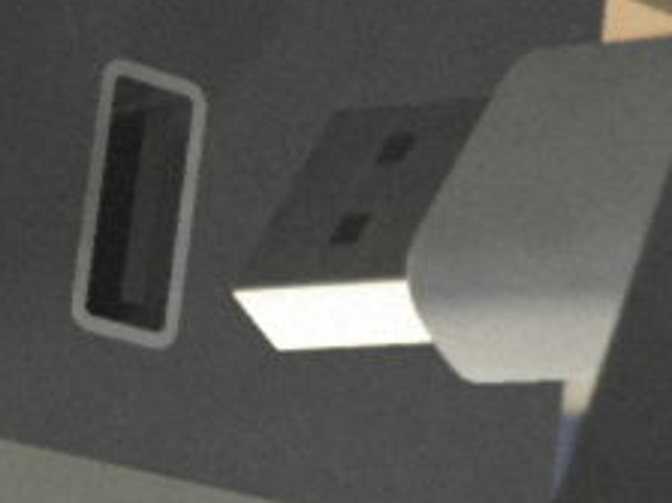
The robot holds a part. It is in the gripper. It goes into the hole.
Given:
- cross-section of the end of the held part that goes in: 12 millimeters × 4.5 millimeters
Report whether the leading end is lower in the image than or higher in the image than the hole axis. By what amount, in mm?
2.4 mm lower

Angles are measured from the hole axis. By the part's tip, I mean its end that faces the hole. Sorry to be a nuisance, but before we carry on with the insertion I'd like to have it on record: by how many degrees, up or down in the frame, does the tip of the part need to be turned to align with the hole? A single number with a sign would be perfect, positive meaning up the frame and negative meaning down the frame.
-3°

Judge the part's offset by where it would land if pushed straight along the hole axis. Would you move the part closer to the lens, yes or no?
Yes

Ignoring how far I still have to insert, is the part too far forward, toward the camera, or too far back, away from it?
It's too far back.

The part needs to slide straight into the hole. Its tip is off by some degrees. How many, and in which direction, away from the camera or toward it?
9 degrees, toward the camera.

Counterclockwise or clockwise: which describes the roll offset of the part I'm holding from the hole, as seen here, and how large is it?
Clockwise, 29°.

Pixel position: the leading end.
[305, 228]

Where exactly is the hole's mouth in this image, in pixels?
[139, 204]

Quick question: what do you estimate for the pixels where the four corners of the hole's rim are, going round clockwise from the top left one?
[115, 72], [194, 98], [163, 335], [82, 314]

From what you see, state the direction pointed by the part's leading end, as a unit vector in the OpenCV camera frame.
[-0.86, 0.02, 0.51]

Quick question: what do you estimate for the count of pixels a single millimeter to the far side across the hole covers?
16.6

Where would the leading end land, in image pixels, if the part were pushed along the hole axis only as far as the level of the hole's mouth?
[179, 247]
